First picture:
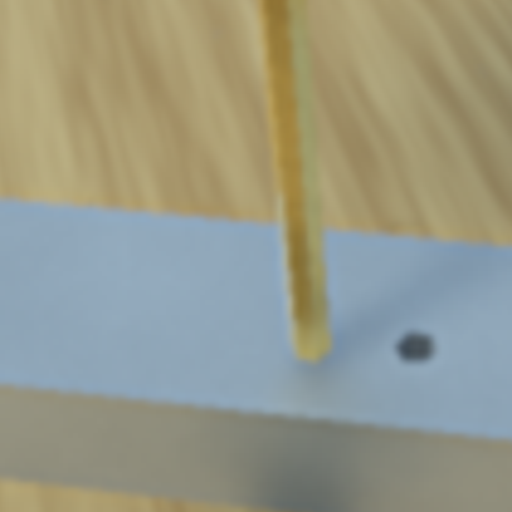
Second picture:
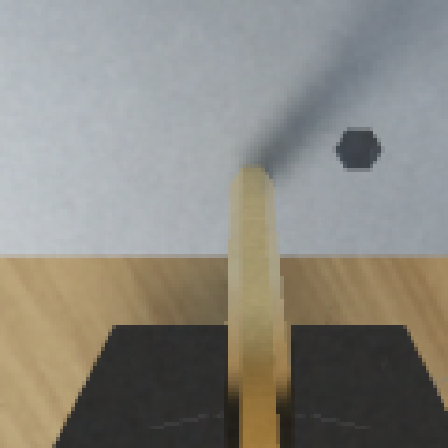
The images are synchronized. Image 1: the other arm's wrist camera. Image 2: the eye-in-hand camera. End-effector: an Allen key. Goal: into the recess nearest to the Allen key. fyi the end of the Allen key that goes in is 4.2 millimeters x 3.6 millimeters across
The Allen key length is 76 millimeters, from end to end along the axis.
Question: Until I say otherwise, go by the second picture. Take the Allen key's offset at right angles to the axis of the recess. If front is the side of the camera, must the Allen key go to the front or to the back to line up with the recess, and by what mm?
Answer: To the front, 1.9 mm.

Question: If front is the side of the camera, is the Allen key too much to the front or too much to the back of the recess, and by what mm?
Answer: Too much to the back, 1.9 mm.

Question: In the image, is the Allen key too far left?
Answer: Yes

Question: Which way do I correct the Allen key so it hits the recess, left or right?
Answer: right

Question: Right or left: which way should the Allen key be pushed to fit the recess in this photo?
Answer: It should be pushed to the right.

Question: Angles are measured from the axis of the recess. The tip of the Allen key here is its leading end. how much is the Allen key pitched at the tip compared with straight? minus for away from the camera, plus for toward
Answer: -2°

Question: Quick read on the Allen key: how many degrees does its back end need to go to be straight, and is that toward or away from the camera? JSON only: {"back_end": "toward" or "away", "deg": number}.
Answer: {"back_end": "away", "deg": 2}
